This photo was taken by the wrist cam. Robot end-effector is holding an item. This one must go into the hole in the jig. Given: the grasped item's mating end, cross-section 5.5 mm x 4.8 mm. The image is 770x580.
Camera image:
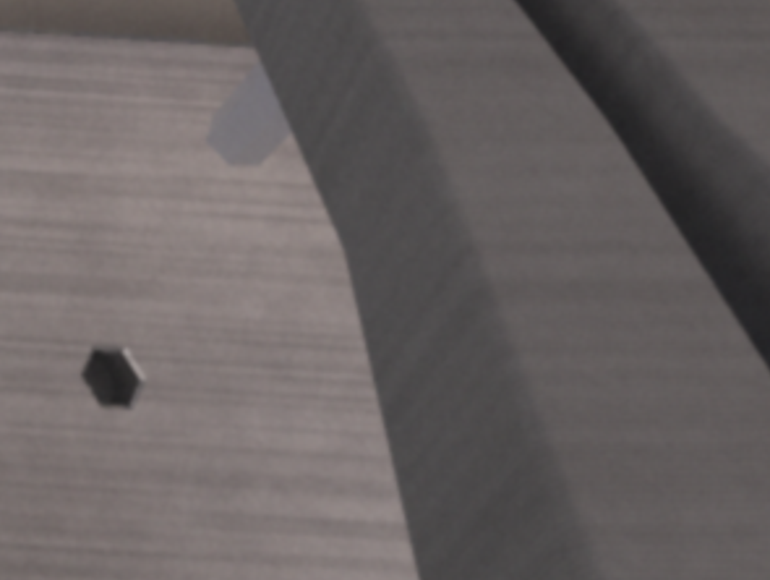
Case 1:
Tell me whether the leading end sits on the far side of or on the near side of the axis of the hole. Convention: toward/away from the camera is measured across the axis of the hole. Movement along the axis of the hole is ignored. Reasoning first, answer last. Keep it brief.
Leading end at [234, 141], hole at [113, 377]
Gap along the axis ≈ 31.9 mm
Pushed straight in, it lands at [97, 218]
Its miss has a component of 59.6 px to the far side
Scale that way ≈ 8.57 px/mm
Offset = 59.6 / 8.57 = 7.0 mm
Final answer: far side
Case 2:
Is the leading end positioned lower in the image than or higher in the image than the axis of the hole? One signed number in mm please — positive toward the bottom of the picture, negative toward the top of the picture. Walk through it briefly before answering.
Leading end at [234, 141], hole at [113, 377]
Gap along the axis ≈ 31.9 mm
Pushed straight in, it lands at [97, 218]
Its miss has a component of 153.0 px toward the top of the picture
Scale that way ≈ 10.29 px/mm
Offset = 153.0 / 10.29 = 14.9 mm
Final answer: -14.9
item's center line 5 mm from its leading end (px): [256, 117]
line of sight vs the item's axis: 34°
